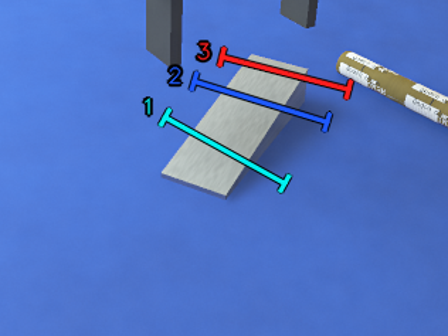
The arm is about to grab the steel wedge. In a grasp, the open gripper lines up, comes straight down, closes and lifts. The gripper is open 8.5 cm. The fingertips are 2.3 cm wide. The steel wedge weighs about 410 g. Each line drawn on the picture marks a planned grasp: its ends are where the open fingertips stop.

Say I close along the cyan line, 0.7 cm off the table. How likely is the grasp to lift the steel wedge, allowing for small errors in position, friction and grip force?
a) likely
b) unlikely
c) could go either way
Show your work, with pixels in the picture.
Open fingertips: (165, 117) and (284, 183)
Way in: clear.
The fingers overlap it by 0.4 cm from their tips.
They meet a corner or a slope.
That's too steep for friction to hold.
Answer: b
